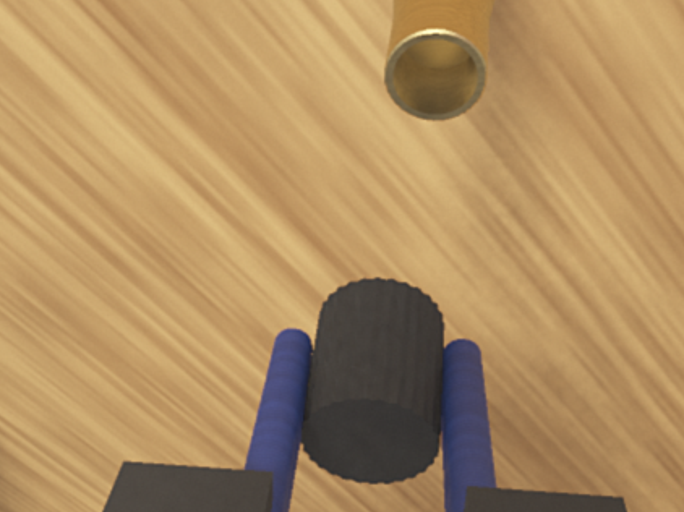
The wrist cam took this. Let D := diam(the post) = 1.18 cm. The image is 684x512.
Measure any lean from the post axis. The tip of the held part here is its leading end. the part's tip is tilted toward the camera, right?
yes

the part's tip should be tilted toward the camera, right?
no

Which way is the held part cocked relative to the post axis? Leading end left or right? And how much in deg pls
left, 1°

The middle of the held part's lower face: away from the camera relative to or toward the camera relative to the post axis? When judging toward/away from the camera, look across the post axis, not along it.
away

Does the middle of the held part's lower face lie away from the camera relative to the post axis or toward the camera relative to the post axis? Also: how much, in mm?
away, 36.7 mm
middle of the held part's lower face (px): x=381, y=323
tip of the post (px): x=435, y=77
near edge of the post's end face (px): x=441, y=30
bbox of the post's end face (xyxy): [383, 30, 487, 122]
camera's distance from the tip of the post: 11.8 cm
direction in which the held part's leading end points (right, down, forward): [0.12, -0.71, 0.70]

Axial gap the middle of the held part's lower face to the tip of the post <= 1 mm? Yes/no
no
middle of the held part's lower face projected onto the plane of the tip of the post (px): x=383, y=307
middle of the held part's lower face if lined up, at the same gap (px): x=433, y=92
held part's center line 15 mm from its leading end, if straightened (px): x=370, y=405
